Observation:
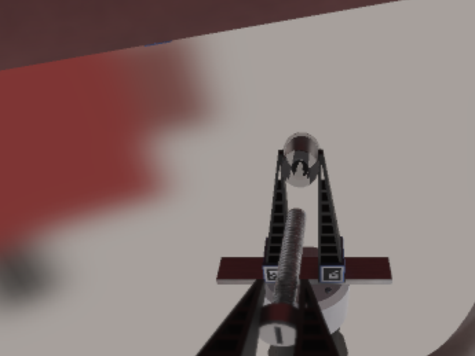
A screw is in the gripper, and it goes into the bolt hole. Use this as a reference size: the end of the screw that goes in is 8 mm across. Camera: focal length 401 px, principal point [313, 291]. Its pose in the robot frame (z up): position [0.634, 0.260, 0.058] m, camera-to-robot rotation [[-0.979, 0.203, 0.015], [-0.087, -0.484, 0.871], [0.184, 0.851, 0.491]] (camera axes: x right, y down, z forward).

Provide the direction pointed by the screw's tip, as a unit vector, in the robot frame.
[-0.23, 0.91, -0.36]
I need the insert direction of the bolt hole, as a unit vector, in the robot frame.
[-0.10, 0.99, -0.04]
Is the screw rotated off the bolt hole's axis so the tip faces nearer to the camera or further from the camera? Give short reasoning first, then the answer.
If it were straight, the screw would be seen about 22° from end-on
It's seen about 42° from end-on
Its rear end leans 42 - 22 = 20° further from the camera, so its tip points nearer to the camera
Final answer: nearer
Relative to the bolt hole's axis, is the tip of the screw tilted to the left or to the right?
right
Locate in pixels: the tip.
[297, 215]
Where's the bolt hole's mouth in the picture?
[299, 169]
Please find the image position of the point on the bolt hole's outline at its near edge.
[300, 160]
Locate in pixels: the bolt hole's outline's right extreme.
[308, 170]
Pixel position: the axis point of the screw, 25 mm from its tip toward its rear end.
[290, 260]
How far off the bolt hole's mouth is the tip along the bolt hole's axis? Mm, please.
Unclear at this size: about 45 to 68 mm. A closer look would help.
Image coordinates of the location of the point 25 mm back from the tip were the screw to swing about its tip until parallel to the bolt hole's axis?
[294, 241]
